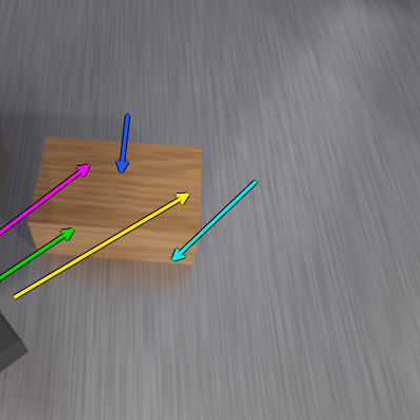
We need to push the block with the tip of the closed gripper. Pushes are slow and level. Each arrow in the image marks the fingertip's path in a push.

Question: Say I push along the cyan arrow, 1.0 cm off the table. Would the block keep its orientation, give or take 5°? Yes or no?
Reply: No
